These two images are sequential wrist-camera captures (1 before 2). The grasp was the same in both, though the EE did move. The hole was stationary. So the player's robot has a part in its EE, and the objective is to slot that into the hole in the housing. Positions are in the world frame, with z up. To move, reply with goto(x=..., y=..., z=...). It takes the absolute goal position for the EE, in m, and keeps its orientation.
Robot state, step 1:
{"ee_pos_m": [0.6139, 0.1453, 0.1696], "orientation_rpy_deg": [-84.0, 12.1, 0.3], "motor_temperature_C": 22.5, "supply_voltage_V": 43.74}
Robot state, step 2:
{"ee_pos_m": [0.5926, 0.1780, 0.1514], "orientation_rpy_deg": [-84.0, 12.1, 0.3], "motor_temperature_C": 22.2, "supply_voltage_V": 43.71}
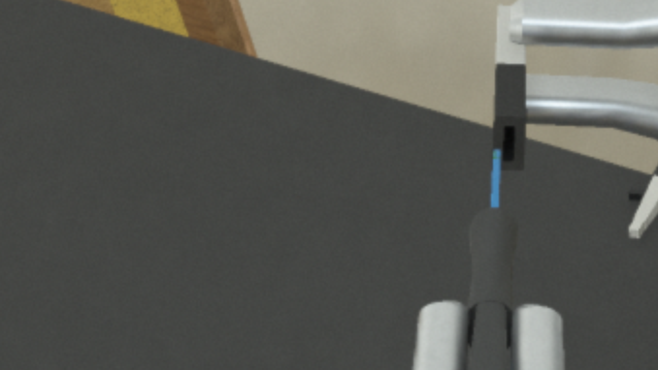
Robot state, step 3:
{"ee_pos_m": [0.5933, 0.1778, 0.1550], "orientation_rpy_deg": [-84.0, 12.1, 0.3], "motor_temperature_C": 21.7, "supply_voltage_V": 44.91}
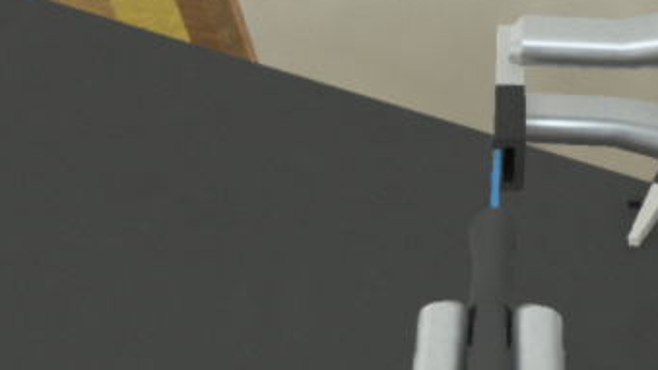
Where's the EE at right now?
[0.5933, 0.1778, 0.1550]

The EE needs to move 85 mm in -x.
goto(x=0.5083, y=0.1778, z=0.1550)

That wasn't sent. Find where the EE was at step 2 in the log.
[0.5926, 0.1780, 0.1514]
